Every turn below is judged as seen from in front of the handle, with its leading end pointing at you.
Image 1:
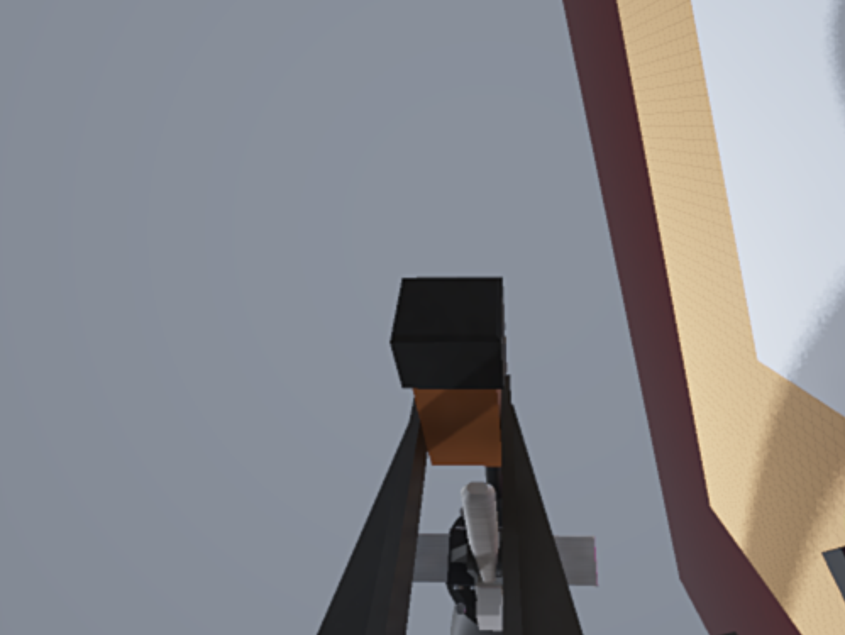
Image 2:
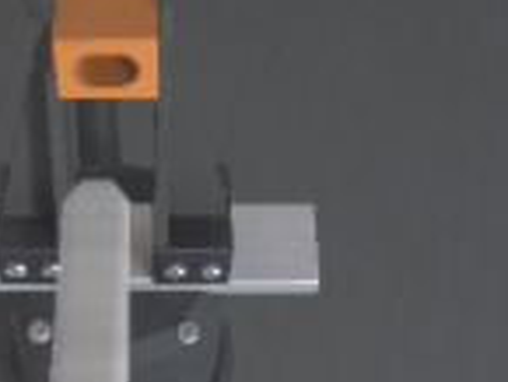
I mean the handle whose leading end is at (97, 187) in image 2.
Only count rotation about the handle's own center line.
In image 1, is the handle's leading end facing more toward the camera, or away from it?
Toward
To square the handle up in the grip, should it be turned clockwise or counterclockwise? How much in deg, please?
0°
